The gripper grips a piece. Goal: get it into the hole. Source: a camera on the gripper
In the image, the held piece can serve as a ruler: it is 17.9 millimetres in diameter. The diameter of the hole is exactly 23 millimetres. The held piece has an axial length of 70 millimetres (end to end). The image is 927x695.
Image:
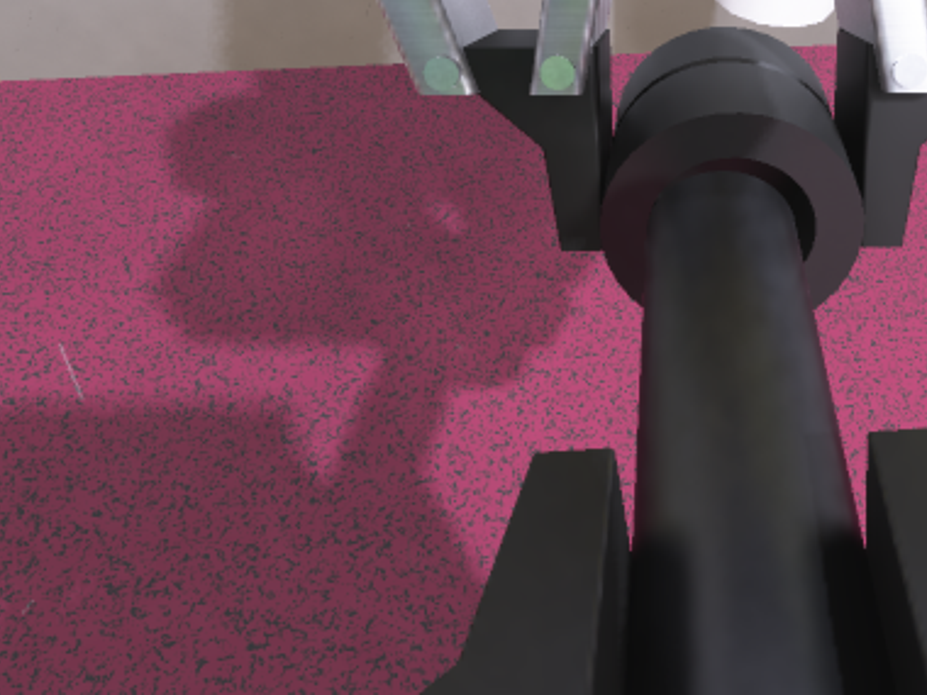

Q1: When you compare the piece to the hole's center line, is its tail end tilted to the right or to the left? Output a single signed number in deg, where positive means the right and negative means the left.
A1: 1
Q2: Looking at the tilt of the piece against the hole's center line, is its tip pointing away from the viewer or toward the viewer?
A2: toward
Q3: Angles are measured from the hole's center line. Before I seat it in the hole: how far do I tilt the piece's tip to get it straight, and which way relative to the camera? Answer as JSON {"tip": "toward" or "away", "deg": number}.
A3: {"tip": "away", "deg": 2}
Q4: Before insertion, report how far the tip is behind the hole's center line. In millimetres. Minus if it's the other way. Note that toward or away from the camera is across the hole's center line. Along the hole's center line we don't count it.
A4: -7.9
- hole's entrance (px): [731, 231]
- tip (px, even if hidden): [720, 229]
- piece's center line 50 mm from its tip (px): [755, 647]
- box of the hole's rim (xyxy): [648, 158, 816, 299]
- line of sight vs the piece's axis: 36°
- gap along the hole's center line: 11.2 mm
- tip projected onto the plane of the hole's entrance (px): [717, 182]
